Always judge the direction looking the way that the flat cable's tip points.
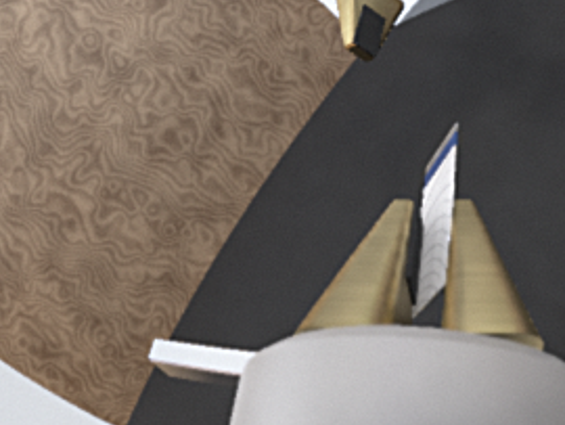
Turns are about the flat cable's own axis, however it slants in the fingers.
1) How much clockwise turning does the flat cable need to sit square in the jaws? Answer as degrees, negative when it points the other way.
-30
